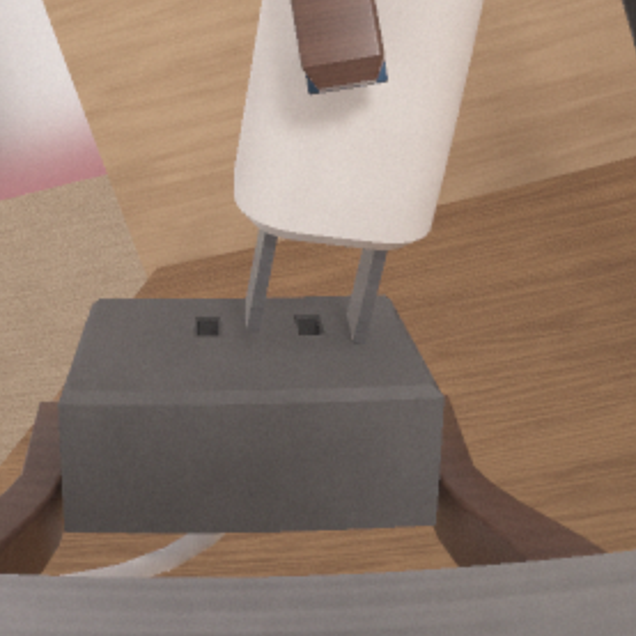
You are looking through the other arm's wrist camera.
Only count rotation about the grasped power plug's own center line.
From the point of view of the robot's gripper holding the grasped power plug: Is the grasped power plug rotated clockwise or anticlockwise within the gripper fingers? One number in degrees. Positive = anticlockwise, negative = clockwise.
13
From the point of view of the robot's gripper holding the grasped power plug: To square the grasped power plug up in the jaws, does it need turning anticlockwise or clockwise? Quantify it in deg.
13° clockwise
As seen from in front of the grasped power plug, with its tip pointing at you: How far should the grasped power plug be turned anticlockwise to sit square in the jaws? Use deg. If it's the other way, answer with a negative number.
13
